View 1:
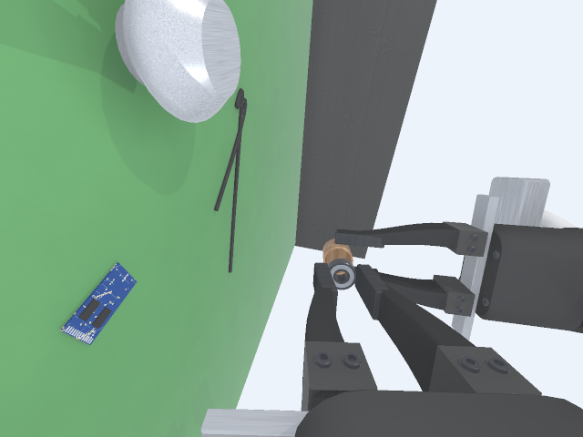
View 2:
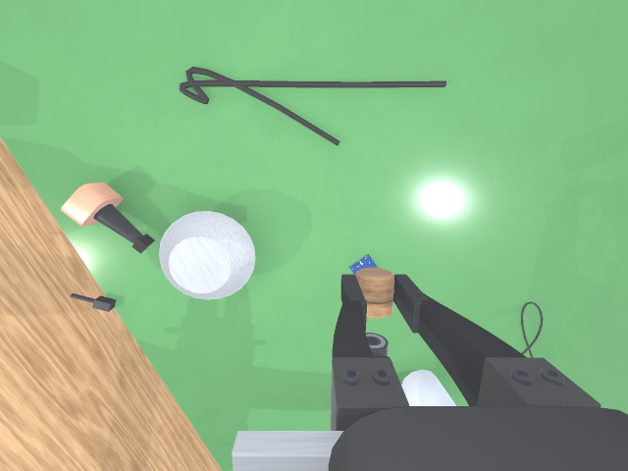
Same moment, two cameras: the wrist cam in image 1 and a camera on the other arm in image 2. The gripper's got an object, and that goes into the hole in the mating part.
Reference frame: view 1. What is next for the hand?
It's lined up and straight, so push it straight in.
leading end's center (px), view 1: (340, 271)
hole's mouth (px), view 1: (338, 261)
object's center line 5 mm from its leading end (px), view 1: (341, 274)
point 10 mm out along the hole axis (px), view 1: (339, 266)
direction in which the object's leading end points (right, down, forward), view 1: [0.11, -0.20, 0.97]
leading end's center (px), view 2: (372, 340)
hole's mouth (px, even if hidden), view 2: (373, 310)
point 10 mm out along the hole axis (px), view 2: (372, 325)
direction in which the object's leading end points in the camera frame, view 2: [0.00, -0.99, -0.17]
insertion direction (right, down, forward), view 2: [0.00, -0.99, -0.17]
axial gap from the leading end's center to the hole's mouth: 20.1 mm
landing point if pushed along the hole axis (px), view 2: (373, 310)
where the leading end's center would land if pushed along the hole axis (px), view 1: (338, 260)
